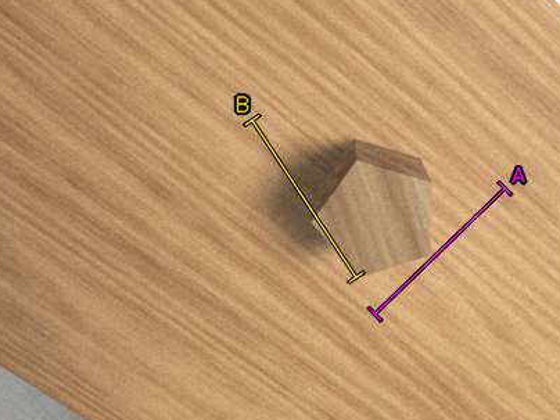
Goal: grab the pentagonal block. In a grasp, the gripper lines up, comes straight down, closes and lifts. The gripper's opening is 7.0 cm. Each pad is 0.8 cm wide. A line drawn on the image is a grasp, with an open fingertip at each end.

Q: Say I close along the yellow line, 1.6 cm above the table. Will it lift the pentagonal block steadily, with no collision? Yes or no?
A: No
